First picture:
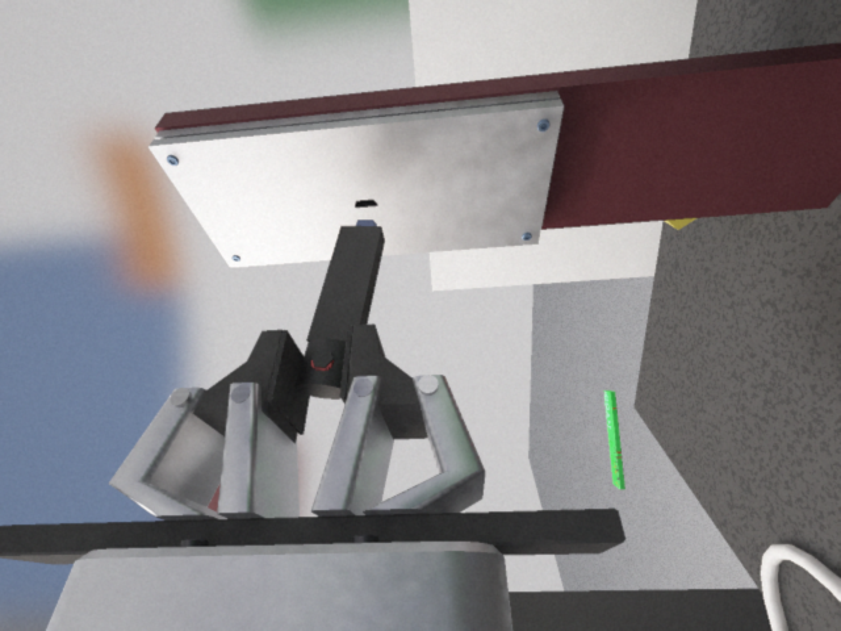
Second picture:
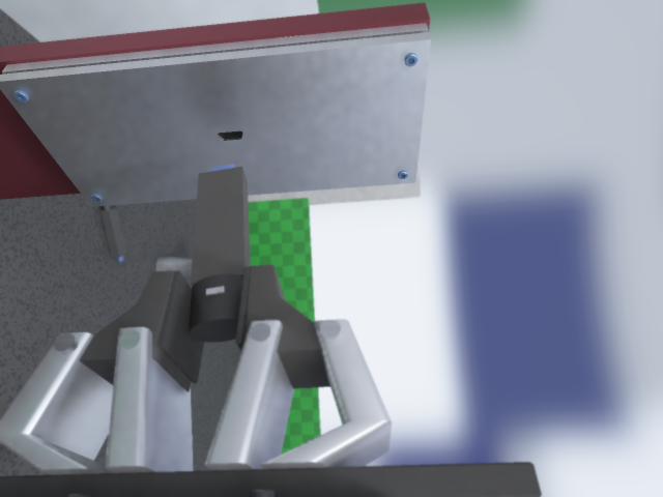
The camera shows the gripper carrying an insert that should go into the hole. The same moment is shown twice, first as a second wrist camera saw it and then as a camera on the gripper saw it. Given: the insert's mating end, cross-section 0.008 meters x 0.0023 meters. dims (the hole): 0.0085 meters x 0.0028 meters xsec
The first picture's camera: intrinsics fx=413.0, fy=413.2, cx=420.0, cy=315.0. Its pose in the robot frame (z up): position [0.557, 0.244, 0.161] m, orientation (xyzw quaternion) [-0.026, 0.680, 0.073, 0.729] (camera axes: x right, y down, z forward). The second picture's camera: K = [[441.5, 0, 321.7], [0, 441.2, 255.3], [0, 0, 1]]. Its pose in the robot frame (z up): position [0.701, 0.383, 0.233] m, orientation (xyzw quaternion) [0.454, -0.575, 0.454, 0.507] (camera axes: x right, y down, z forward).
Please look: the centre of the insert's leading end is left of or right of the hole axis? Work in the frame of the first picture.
right
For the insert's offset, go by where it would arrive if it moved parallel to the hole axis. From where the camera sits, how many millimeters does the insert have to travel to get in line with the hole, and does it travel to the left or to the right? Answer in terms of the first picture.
0.9 mm, to the left
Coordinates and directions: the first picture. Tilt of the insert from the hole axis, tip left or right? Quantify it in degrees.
right, 6 degrees
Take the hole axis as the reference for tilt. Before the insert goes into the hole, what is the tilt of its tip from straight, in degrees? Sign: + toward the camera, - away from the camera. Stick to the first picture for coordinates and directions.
+6°
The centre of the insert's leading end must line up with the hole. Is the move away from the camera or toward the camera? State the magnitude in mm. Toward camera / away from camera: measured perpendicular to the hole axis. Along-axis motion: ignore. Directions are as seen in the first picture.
away, 2.9 mm
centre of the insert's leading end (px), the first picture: (366, 221)
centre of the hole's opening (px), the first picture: (365, 203)
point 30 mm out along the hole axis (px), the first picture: (359, 260)
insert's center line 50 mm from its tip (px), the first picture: (334, 343)
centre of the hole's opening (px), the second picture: (230, 136)
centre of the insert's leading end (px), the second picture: (223, 167)
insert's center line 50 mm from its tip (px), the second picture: (221, 283)
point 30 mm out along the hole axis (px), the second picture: (220, 197)
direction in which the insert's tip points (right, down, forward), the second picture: [-0.13, -0.76, 0.64]
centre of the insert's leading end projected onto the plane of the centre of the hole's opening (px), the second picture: (228, 142)
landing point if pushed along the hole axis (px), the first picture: (368, 197)
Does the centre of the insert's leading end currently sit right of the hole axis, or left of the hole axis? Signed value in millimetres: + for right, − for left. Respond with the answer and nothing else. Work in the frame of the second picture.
-0.5
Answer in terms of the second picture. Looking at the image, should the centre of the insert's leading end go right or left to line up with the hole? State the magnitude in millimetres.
right, 0.5 mm
